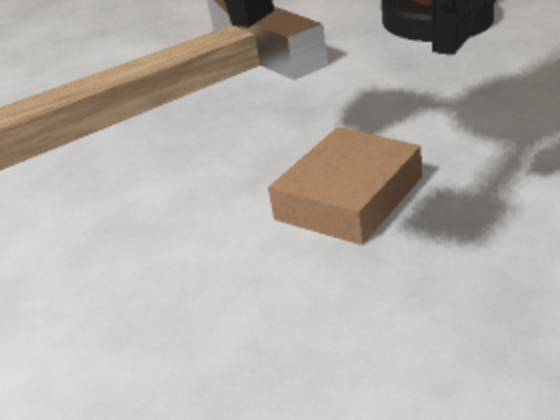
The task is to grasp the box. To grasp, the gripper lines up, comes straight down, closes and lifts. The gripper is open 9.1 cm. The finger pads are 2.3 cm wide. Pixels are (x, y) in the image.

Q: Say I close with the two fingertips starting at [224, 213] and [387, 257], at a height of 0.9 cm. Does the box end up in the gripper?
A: No
